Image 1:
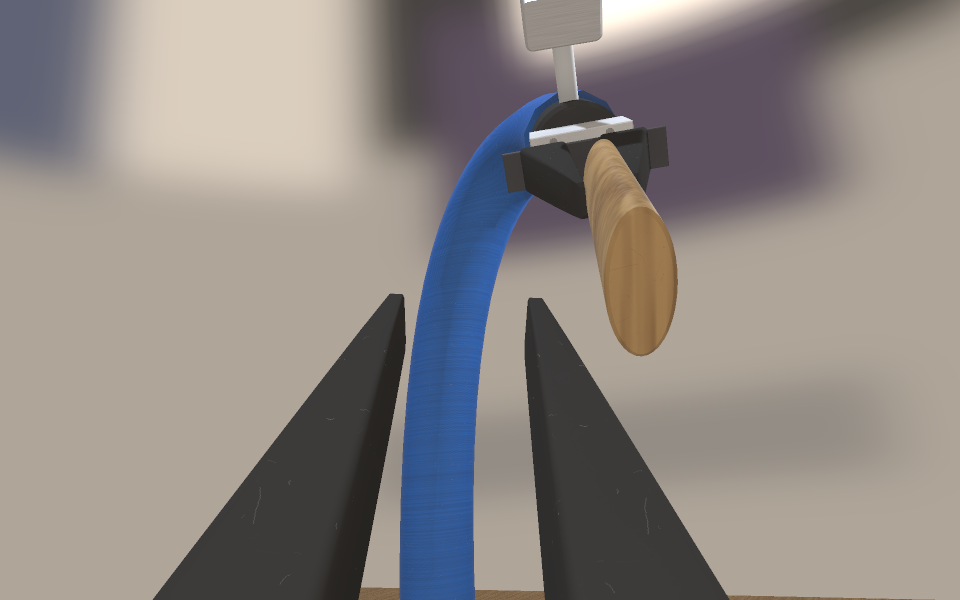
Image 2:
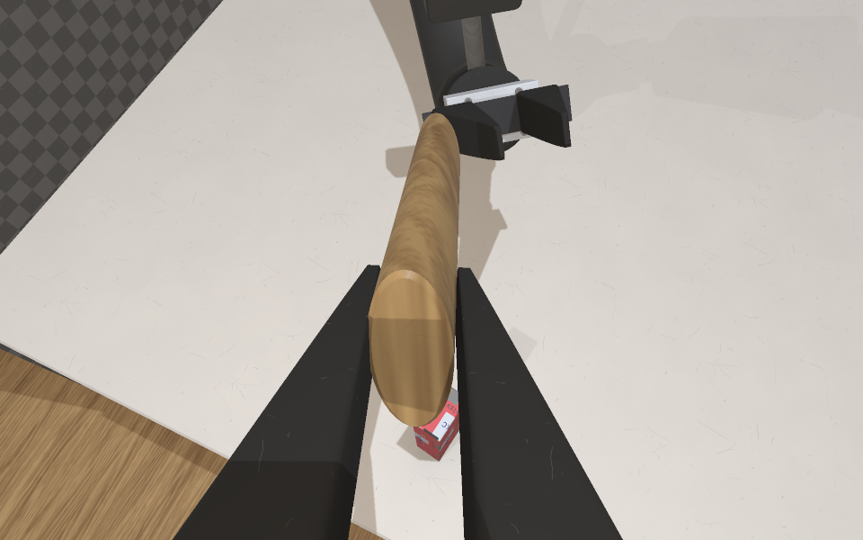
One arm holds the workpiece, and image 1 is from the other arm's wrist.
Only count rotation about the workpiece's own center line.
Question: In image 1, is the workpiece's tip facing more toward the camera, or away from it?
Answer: toward
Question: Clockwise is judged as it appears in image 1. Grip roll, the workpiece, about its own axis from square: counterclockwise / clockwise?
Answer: clockwise
